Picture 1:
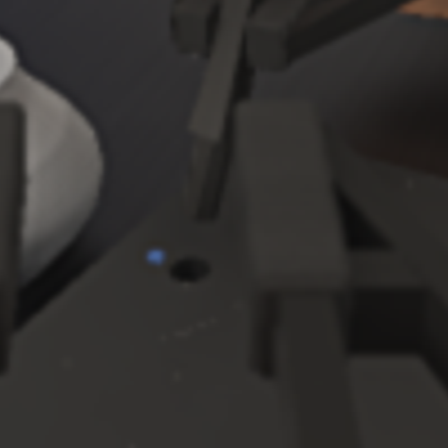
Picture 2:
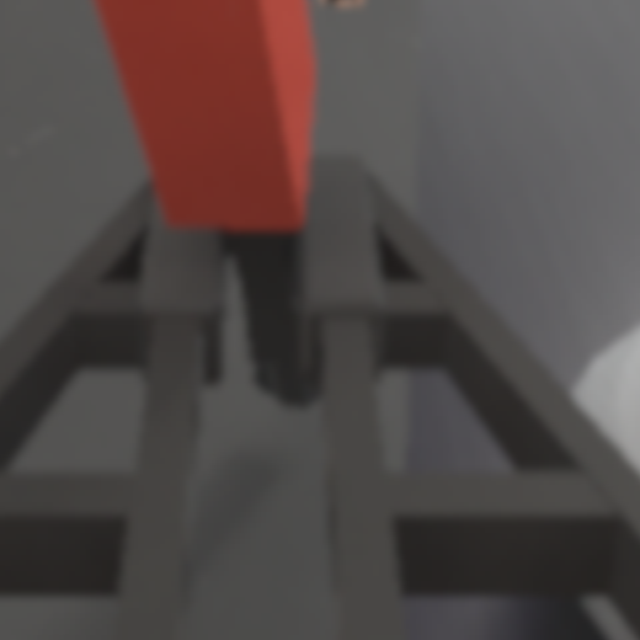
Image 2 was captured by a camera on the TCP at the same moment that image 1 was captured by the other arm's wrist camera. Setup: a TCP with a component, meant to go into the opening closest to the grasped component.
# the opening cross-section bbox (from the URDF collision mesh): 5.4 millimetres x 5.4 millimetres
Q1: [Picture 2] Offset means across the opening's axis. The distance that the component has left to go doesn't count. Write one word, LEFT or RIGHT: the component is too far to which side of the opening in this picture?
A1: RIGHT
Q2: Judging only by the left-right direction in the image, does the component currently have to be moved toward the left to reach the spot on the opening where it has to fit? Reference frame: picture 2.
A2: Yes
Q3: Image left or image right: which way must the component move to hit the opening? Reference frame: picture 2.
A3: Image left
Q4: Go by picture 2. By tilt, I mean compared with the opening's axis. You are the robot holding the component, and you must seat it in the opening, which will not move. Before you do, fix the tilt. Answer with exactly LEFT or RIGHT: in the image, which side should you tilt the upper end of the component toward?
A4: RIGHT
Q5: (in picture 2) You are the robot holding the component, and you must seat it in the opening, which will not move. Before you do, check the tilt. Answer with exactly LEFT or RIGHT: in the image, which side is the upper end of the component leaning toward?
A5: LEFT
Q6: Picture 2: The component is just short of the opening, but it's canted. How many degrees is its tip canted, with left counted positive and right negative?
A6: -7°
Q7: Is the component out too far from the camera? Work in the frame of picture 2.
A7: No
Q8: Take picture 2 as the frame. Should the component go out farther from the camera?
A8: Yes
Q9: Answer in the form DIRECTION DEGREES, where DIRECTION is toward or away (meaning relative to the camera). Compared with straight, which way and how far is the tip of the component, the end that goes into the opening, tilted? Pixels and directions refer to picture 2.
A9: away 22
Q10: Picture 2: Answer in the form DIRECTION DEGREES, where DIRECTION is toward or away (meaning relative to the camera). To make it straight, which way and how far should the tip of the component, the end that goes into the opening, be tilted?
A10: toward 22
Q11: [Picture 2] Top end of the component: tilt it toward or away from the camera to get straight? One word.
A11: away
